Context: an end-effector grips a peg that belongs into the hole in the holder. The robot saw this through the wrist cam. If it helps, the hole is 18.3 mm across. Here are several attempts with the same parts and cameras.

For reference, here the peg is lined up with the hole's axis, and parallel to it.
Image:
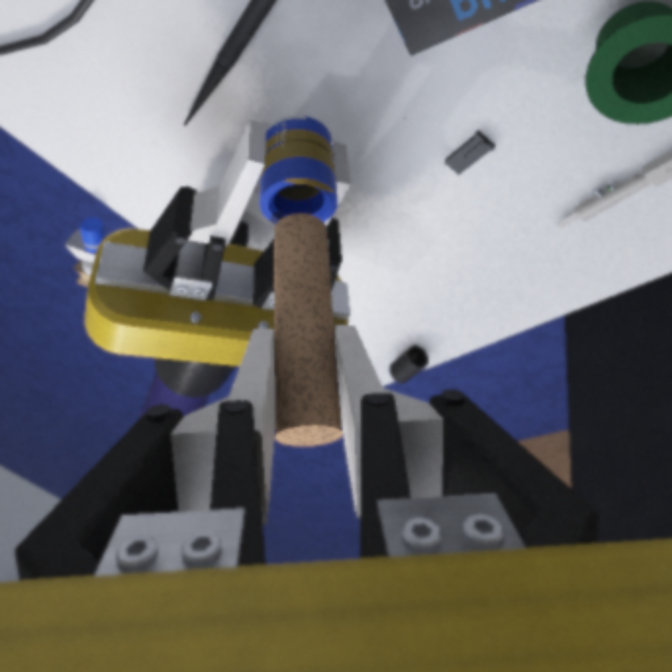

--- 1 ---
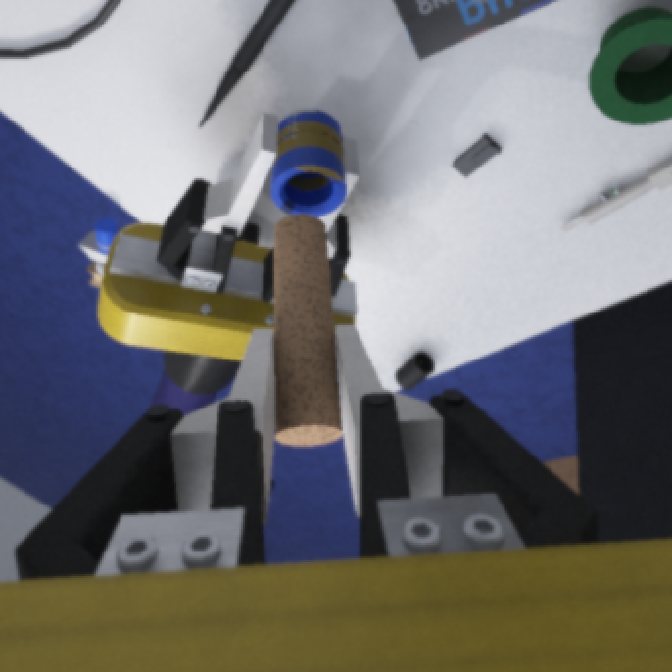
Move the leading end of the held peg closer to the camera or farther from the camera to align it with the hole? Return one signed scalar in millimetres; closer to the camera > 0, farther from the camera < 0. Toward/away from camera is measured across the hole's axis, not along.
-1.8
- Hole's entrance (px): (309, 193)

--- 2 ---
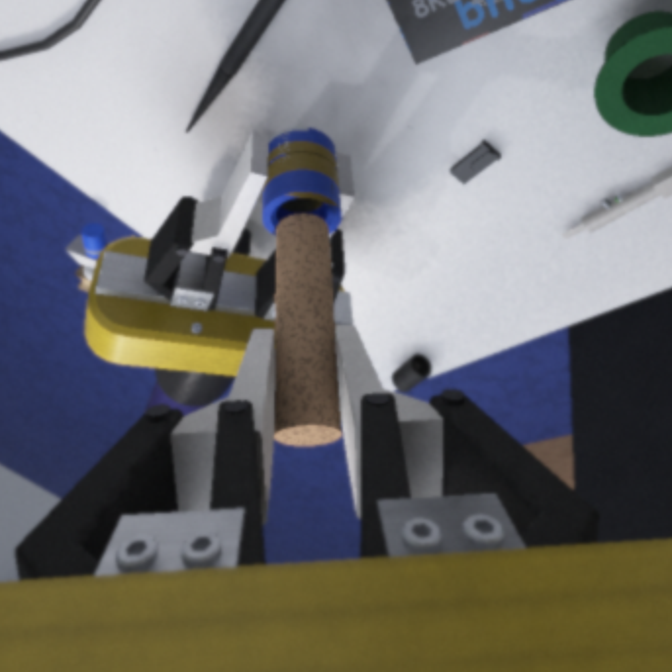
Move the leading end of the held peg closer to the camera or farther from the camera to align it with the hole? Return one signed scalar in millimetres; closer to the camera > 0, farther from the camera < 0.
0.0
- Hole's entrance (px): (302, 218)

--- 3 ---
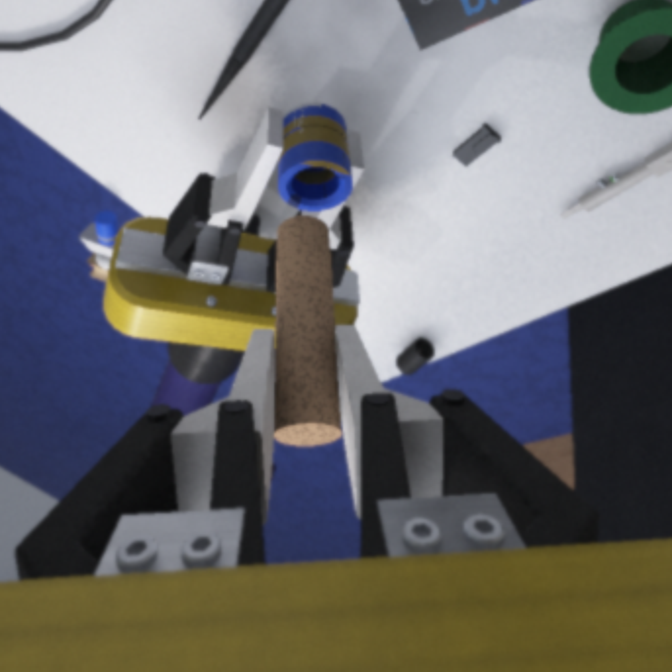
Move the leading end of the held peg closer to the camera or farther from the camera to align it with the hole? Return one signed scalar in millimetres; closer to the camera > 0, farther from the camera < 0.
-1.6
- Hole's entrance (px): (315, 187)

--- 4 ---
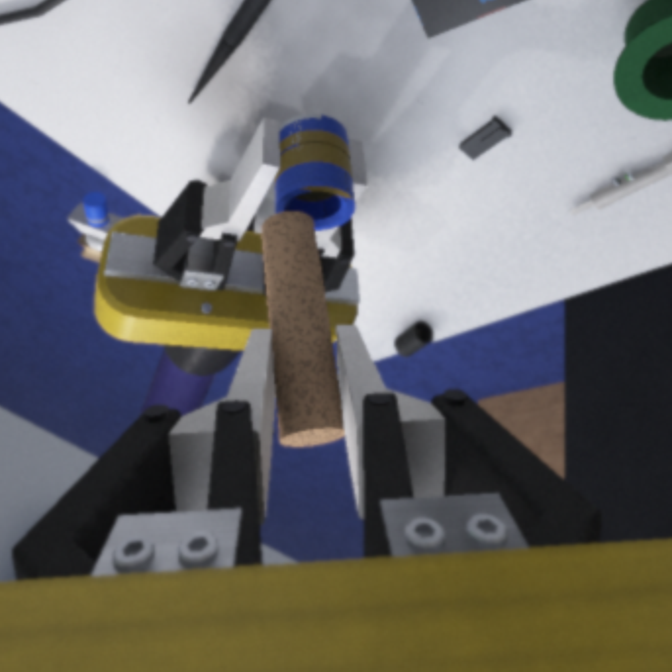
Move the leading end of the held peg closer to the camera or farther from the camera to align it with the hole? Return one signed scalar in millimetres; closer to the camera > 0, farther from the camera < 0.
-0.3
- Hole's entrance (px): (315, 210)

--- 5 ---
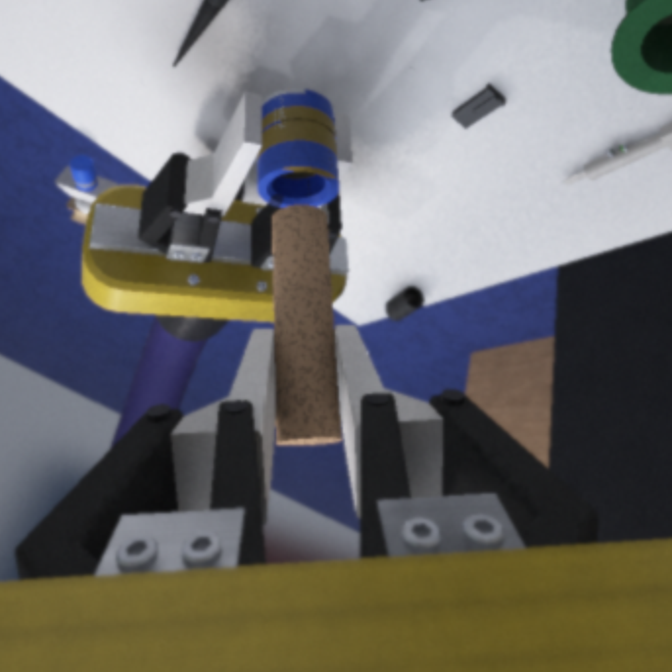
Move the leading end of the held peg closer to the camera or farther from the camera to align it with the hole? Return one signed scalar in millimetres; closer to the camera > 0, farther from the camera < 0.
-0.1
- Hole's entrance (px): (298, 189)

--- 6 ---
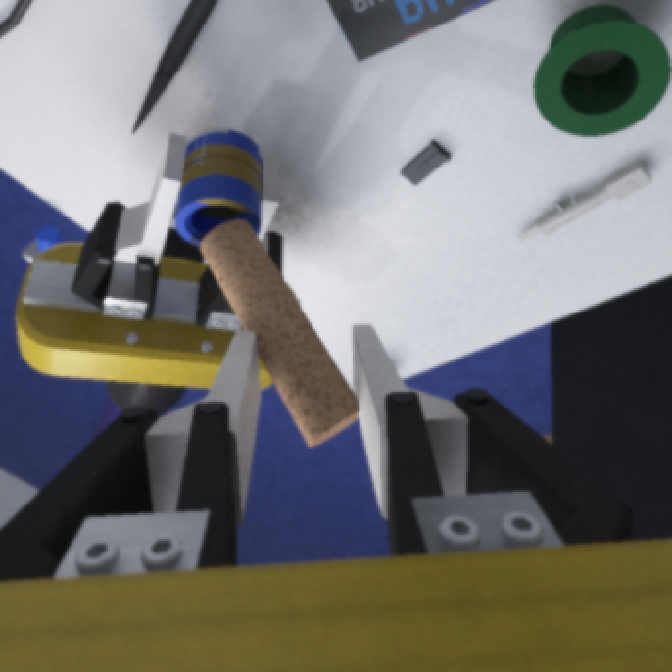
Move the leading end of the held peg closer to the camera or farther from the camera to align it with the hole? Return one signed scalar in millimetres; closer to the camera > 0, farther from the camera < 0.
0.3
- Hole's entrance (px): (218, 226)

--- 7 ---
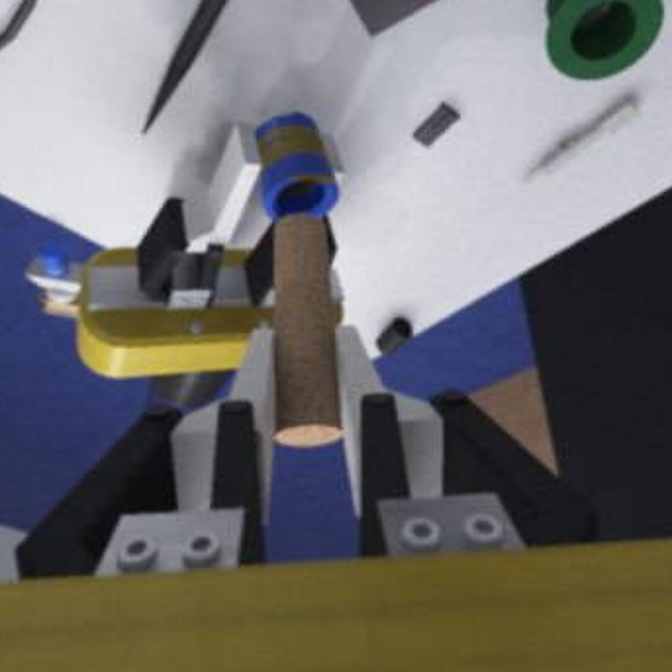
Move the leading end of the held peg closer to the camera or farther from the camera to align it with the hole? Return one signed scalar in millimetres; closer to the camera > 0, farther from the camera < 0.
-0.6
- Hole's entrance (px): (302, 200)
